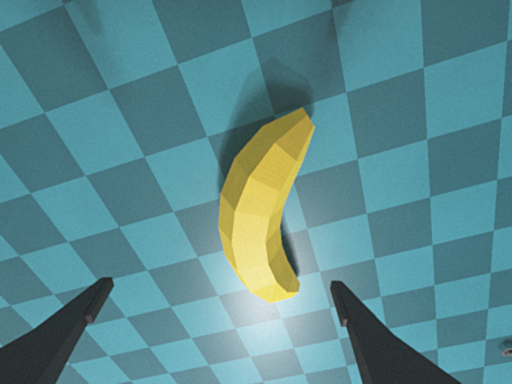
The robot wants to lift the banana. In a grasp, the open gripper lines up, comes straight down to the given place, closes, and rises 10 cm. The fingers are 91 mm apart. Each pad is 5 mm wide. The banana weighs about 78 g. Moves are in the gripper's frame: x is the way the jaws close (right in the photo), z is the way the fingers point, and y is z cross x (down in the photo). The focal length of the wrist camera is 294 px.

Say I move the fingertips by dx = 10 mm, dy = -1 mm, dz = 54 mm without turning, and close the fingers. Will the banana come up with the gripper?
Yes
